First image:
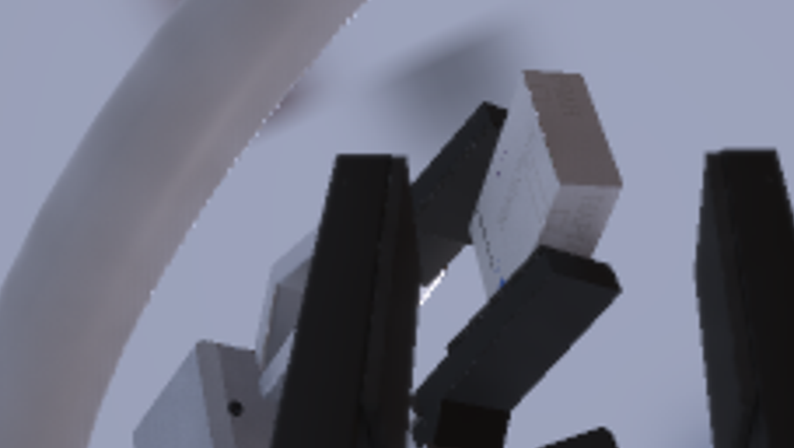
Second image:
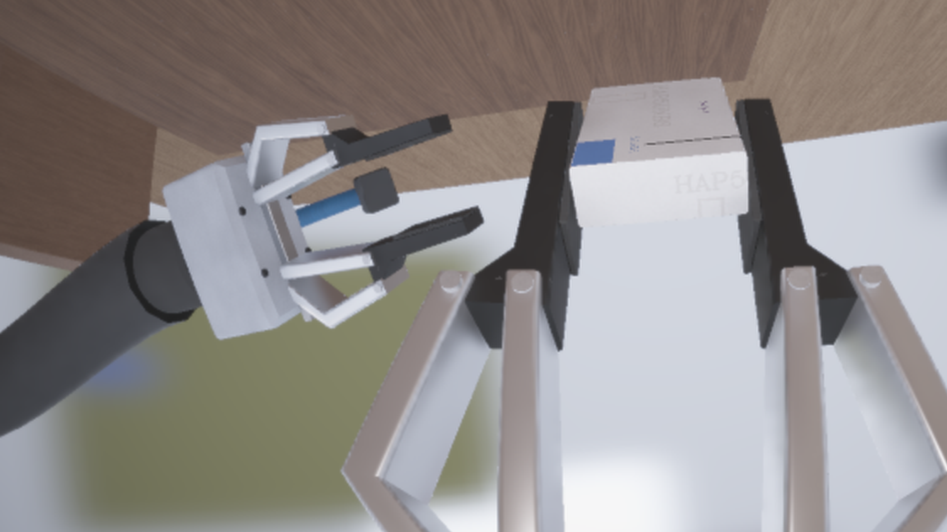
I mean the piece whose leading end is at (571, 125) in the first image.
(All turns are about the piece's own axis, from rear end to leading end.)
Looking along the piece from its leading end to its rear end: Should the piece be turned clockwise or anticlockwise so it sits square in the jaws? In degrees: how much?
5 degrees anticlockwise
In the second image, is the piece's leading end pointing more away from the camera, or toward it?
away
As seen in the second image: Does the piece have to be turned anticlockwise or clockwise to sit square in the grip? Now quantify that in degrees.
5 degrees clockwise
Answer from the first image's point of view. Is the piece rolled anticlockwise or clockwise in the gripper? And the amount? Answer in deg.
5 degrees clockwise
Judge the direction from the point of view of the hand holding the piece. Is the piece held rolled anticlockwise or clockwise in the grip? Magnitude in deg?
5 degrees anticlockwise
